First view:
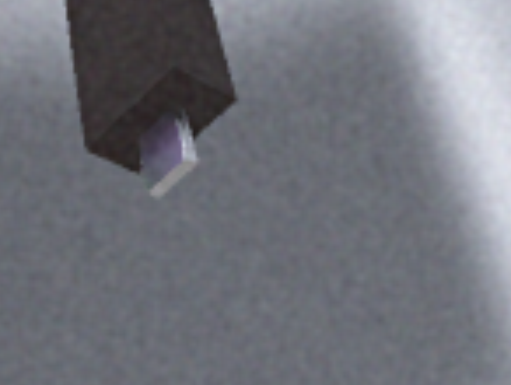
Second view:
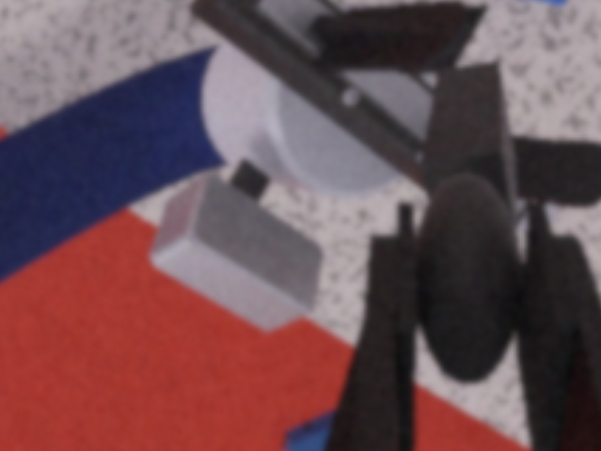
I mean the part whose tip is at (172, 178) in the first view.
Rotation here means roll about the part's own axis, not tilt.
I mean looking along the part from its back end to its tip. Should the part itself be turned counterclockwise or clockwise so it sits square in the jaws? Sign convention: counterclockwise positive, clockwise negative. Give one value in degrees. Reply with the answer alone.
-11

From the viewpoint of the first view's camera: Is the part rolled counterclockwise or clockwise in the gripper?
Clockwise
